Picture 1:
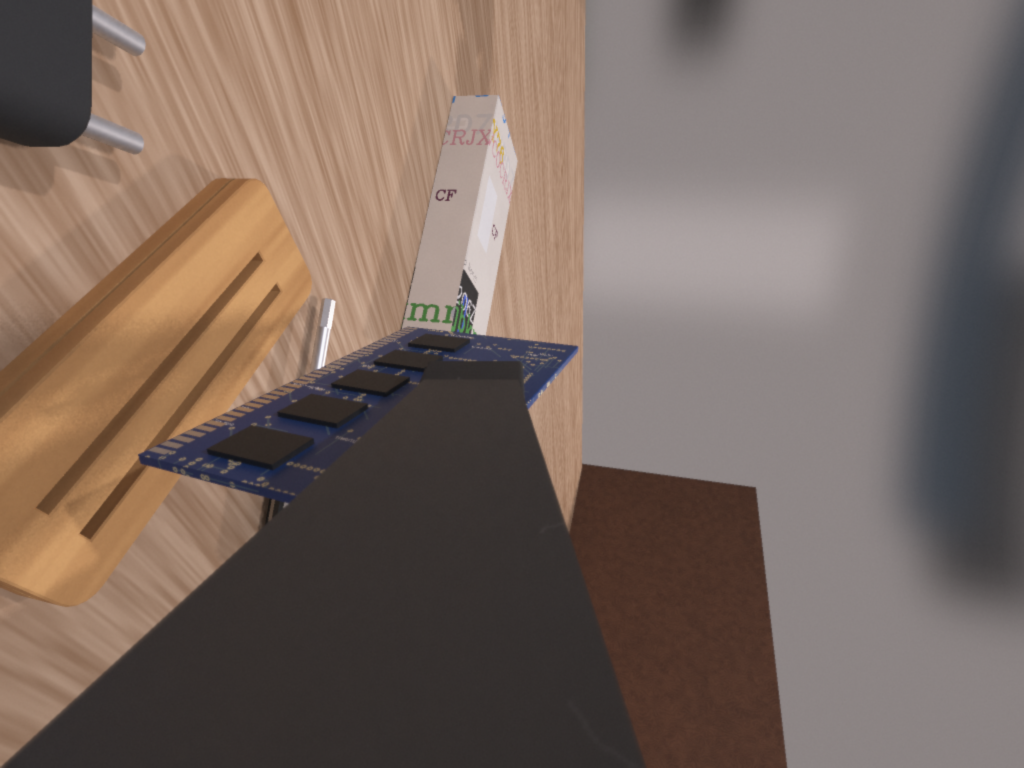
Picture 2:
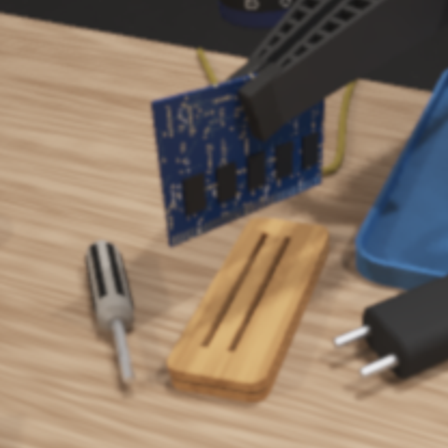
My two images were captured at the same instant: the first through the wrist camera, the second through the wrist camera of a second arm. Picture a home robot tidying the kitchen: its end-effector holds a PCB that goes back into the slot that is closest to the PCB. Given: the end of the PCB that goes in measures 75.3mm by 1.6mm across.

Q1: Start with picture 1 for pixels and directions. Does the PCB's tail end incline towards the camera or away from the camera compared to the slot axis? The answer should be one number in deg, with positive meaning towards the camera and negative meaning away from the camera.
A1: 6.0

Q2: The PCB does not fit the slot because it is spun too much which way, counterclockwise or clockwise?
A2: clockwise
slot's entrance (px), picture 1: (174, 359)
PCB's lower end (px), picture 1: (311, 375)
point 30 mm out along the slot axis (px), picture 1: (288, 371)
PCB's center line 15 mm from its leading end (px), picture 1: (371, 384)
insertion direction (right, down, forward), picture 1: [-0.97, -0.10, 0.24]
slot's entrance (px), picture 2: (262, 288)
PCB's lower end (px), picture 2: (251, 212)
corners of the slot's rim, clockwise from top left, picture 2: (285, 235), (291, 236), (234, 350), (227, 349)
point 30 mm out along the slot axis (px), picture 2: (254, 225)
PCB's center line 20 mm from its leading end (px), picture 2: (250, 160)
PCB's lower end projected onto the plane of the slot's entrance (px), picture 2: (261, 288)
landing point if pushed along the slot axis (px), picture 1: (175, 360)

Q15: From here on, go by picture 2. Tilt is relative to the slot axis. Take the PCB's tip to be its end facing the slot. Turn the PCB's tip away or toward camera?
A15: away

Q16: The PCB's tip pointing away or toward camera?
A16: toward
